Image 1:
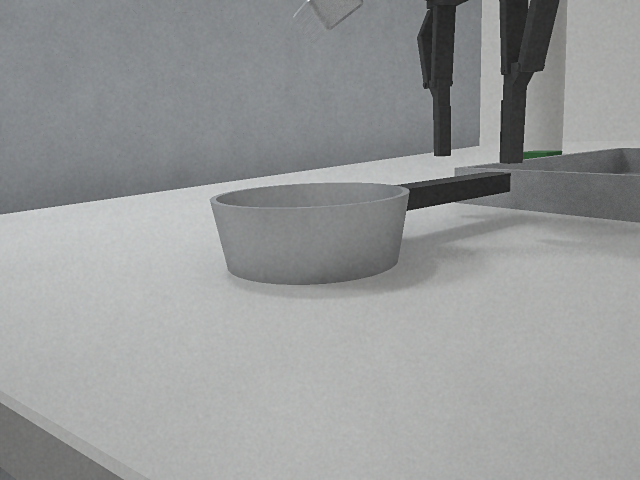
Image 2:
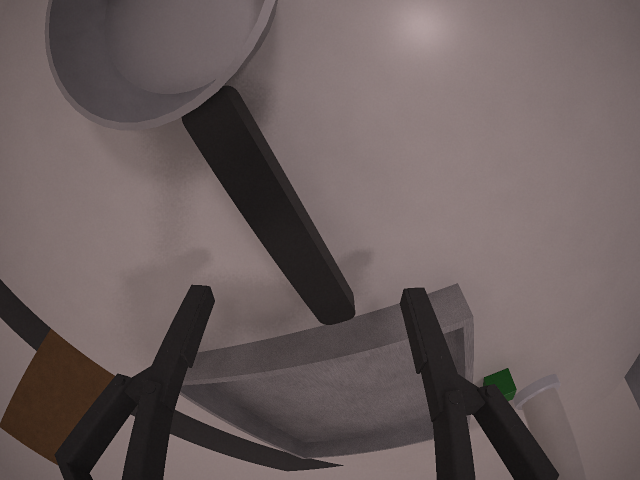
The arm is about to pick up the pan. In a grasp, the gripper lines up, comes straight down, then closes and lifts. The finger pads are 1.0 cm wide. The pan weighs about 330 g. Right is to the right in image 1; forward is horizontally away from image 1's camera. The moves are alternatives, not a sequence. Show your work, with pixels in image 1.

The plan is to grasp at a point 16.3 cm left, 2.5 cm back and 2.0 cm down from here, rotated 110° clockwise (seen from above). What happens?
Open fingertips: (183, 201) and (310, 198)
Their height above the table: 2.9 cm
Way in: a finger hits the pan at (309, 183).
Answer: A finger hits the pan on the way in.

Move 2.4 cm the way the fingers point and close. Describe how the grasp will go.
Open fingertips: (444, 185) and (505, 199)
Their height above the table: 2.5 cm
Way in: clear.
The fingers overlap it by 1.1 cm from their tips.
Width at the pads: 2.8 cm
Once gripped, the pads press on it about 25° from head-on.
Weight: about 330 g
Center of mass: (329, 231), 13.6 cm horizontally from the middle of where it's gripped
That's more twist than the pads can resist.
Answer: It swings in the fingers, since they grip too far from its center of mass.
